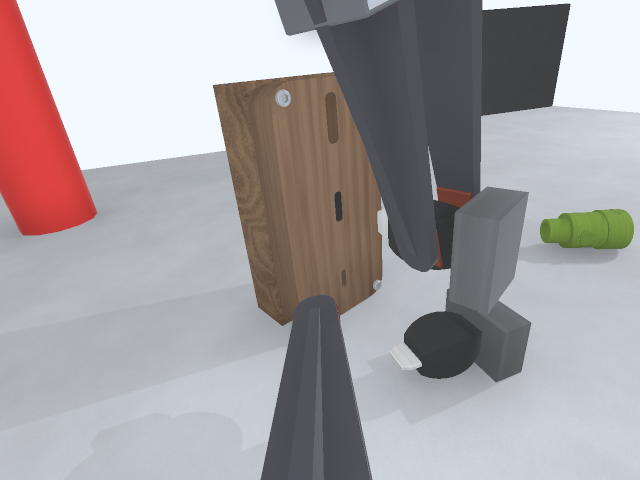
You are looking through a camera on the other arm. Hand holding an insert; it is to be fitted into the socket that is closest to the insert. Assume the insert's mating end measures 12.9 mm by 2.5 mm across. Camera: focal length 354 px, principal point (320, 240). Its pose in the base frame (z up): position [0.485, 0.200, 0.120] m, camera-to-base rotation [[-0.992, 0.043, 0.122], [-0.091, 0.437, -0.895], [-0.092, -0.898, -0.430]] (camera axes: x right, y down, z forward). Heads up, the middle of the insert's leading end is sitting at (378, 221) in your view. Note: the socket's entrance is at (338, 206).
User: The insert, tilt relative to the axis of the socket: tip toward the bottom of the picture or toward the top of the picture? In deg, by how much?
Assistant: Down, 3°
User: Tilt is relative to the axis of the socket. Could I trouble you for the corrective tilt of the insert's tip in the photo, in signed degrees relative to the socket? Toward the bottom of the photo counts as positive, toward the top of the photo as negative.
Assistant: -3°
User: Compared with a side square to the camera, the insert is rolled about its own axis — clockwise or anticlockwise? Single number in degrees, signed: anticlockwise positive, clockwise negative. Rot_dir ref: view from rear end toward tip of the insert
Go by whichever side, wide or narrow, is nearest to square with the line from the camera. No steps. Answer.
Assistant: 29
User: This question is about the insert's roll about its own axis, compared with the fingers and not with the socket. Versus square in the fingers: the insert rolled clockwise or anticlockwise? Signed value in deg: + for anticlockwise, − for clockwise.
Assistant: -16
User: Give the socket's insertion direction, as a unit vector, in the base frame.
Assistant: [0.72, -0.70, 0.00]
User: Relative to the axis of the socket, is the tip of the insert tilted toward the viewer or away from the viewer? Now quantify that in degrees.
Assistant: Toward, 6°
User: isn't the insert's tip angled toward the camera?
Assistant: yes
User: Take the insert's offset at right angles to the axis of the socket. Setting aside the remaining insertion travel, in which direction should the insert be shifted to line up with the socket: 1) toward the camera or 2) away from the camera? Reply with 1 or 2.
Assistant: 2
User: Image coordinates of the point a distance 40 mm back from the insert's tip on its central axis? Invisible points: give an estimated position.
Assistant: (477, 245)
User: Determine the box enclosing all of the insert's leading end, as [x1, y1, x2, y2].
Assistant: [377, 210, 380, 231]
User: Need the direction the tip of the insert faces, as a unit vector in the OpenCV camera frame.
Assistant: [-0.73, -0.24, 0.64]
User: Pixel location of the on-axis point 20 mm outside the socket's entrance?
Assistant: (370, 216)
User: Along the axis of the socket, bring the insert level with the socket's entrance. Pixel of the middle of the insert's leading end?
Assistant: (335, 207)
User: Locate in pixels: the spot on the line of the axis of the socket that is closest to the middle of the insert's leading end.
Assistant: (382, 220)
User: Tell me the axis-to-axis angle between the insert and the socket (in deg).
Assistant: 7°
